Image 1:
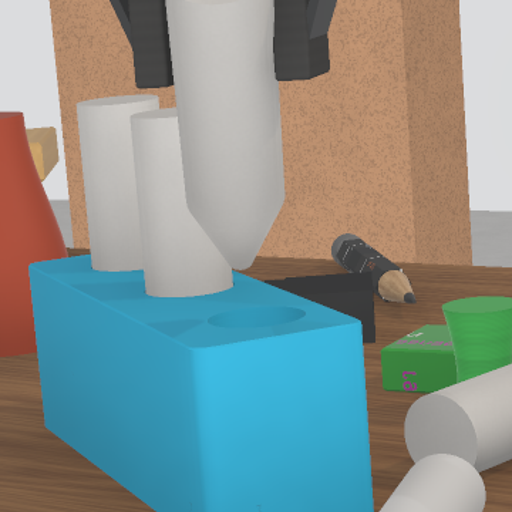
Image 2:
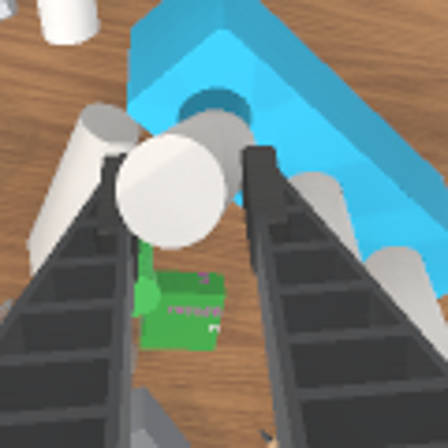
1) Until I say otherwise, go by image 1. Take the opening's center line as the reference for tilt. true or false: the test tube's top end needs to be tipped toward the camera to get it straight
false
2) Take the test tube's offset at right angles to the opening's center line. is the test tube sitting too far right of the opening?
no
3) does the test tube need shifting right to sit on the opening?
yes
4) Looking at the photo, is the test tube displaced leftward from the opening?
Yes
